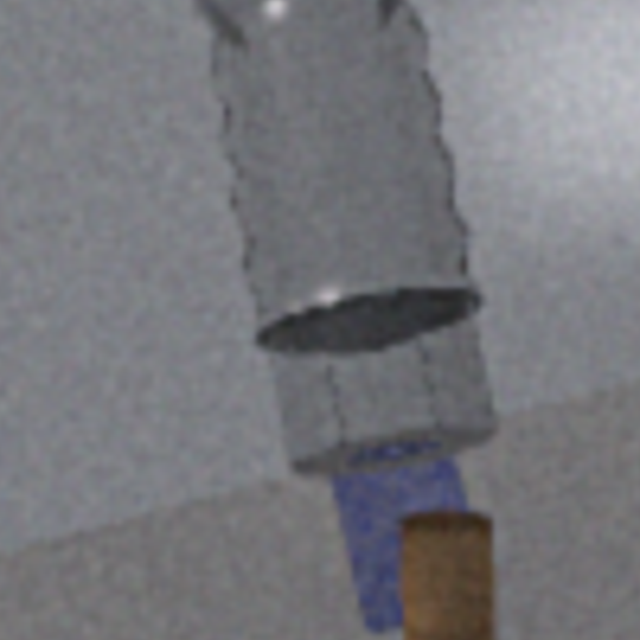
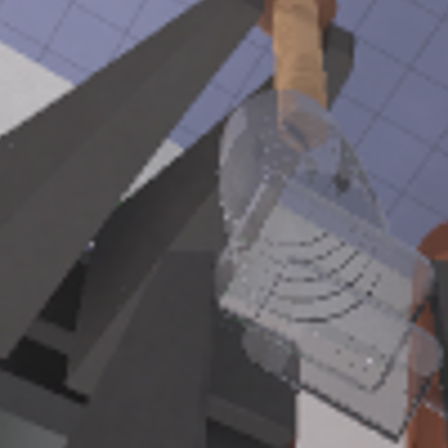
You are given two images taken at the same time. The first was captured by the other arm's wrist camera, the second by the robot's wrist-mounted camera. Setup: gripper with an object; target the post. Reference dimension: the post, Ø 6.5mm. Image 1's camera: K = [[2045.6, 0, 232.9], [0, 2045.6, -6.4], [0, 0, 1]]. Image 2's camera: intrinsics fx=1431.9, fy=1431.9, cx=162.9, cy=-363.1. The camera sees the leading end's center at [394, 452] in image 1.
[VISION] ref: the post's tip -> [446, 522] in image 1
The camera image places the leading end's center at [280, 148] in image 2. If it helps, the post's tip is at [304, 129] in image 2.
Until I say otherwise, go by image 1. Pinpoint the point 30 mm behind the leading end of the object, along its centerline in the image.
[318, 54]

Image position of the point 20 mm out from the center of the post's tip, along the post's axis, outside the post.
[438, 235]

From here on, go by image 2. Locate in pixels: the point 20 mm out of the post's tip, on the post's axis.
[313, 250]

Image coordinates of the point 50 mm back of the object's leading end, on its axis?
[335, 322]

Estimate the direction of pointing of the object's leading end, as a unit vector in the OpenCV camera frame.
[-0.02, 0.04, 1.00]

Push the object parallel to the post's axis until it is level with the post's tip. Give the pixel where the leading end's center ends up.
[279, 120]

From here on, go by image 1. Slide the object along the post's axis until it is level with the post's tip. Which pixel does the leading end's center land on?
[395, 524]

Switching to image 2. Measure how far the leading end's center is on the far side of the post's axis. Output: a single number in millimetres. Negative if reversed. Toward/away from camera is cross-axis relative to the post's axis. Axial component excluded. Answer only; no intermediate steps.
-1.6

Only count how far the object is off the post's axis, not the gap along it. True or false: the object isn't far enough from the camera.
True

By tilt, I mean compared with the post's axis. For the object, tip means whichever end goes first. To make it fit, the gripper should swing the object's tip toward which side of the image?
Right

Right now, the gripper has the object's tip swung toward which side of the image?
Left

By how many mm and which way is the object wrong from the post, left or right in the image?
3.1 mm left

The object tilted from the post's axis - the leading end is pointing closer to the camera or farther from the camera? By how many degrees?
Farther, 24.4°

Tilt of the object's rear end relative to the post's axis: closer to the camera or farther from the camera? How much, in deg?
Closer, 24.4°
